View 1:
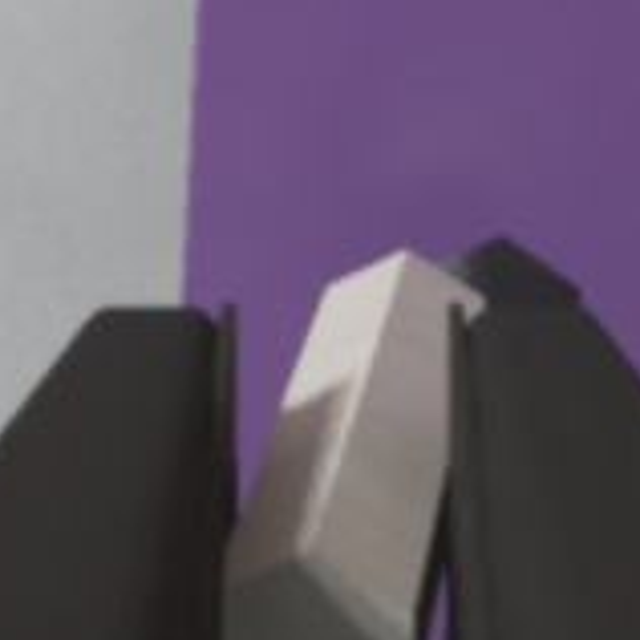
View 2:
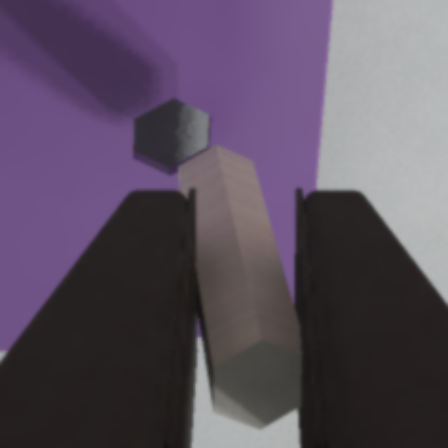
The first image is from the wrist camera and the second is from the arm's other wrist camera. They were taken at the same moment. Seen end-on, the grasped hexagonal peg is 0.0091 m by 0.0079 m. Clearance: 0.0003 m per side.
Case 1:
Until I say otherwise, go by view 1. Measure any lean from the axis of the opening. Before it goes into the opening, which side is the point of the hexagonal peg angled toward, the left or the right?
It's angled toward the left.
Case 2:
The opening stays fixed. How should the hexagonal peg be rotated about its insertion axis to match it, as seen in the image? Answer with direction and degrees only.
clockwise 3 degrees
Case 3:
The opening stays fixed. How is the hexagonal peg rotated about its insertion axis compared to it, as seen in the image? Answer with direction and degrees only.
counterclockwise 3 degrees
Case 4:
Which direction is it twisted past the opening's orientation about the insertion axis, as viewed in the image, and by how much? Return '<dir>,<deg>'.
counterclockwise,3
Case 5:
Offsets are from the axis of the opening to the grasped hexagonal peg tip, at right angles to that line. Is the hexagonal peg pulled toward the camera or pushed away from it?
pulled
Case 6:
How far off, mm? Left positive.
4 mm
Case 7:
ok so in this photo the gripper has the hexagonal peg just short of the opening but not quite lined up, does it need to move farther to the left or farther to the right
farther to the right
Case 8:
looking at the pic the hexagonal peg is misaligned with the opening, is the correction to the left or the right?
to the right
